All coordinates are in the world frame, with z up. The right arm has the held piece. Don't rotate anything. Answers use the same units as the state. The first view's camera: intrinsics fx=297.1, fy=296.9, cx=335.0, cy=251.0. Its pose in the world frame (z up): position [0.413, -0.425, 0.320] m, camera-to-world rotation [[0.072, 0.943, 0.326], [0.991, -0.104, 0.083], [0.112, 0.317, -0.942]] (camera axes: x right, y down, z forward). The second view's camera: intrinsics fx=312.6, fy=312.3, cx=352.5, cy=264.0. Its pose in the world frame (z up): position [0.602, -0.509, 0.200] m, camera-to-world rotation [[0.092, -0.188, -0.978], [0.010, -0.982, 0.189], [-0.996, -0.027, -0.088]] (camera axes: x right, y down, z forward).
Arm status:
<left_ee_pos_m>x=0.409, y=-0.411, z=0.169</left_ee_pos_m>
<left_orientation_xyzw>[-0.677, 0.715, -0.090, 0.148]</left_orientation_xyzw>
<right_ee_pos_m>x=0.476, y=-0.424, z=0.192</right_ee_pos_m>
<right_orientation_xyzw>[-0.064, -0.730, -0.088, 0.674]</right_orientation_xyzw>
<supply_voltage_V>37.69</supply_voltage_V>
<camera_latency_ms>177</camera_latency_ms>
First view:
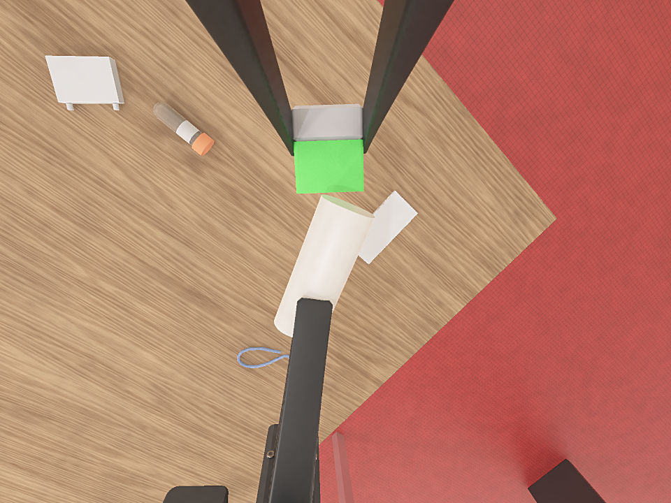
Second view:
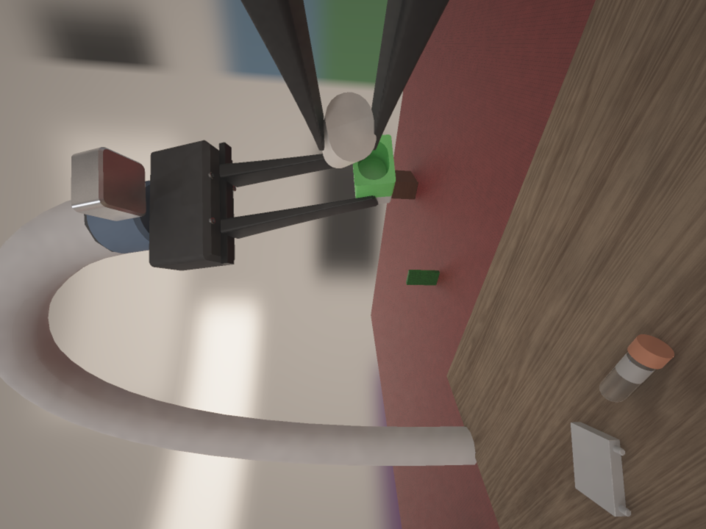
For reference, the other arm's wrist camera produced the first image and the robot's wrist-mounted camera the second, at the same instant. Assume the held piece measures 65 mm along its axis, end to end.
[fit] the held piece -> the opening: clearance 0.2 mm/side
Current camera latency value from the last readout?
177 ms
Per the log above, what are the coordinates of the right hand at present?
x=0.476, y=-0.424, z=0.192
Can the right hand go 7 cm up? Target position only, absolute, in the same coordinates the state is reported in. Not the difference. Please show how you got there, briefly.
Now at x=0.476, y=-0.424, z=0.192
Move by x=0.000, y=0.000, z=0.070
x: 0.476 + 0.000 = 0.476
y: -0.424 + 0.000 = -0.424
z: 0.192 + 0.070 = 0.262
So: x=0.476, y=-0.424, z=0.262
